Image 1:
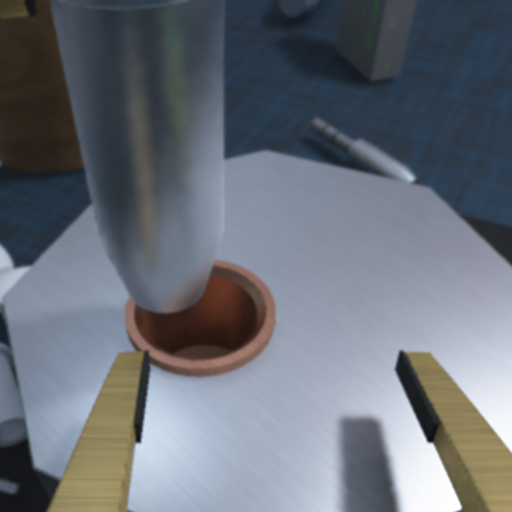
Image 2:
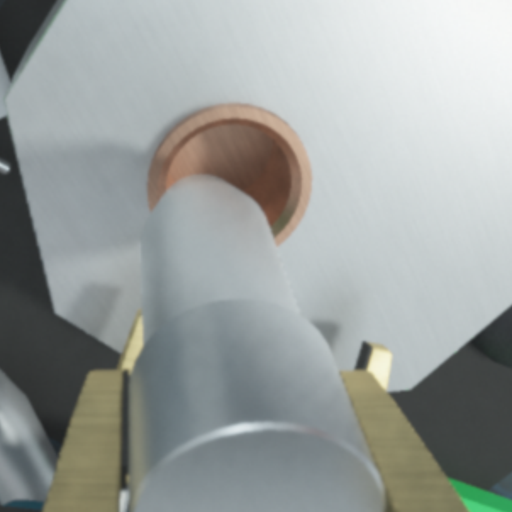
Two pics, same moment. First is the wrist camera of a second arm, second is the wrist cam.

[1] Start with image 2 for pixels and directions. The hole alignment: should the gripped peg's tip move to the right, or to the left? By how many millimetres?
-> Right, 8 mm

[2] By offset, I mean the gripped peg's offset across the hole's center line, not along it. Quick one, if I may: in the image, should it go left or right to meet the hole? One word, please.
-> right
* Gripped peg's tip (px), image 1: (166, 284)
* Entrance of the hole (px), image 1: (200, 309)
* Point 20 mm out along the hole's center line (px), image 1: (196, 245)
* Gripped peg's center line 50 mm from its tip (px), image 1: (143, 57)
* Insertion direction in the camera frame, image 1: [0.03, 0.63, 0.78]
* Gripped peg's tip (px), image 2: (199, 214)
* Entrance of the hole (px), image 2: (229, 191)
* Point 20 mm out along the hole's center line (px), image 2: (239, 228)
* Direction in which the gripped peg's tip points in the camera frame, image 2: [-0.01, -0.59, 0.81]
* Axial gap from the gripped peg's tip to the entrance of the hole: 11 mm
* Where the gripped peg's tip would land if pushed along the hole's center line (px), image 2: (195, 195)
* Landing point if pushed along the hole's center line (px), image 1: (170, 316)
